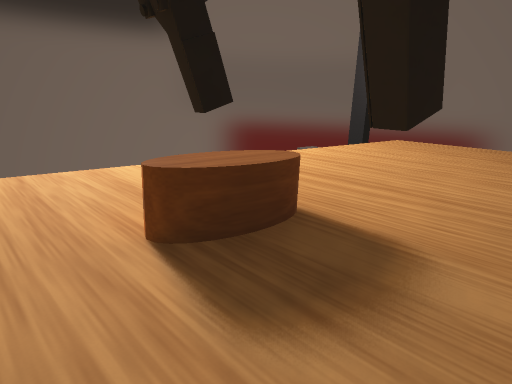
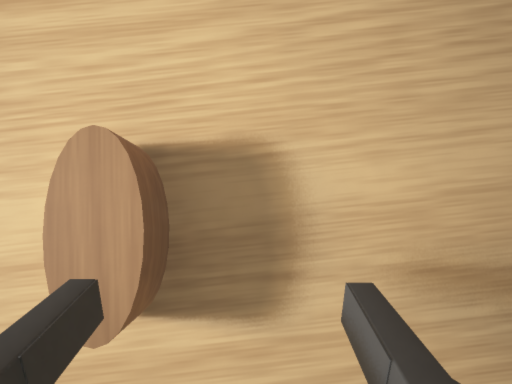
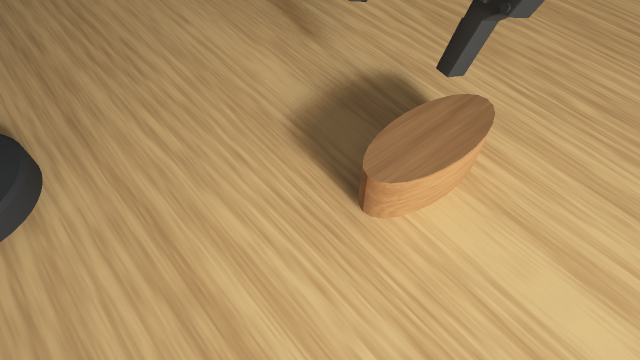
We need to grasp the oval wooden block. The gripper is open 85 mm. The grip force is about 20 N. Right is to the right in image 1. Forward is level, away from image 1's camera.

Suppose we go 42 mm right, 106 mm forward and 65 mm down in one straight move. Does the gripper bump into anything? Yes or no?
Yes
